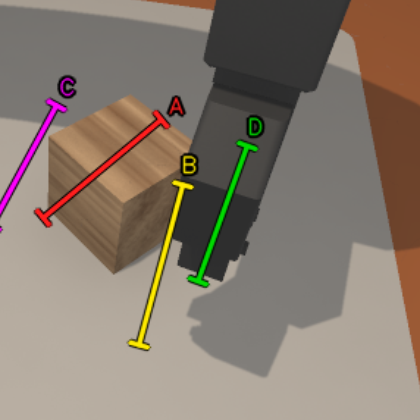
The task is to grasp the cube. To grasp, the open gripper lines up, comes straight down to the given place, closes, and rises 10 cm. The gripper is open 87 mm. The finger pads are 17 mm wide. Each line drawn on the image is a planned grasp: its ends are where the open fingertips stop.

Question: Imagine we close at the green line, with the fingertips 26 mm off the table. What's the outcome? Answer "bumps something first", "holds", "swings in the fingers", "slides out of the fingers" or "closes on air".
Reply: closes on air
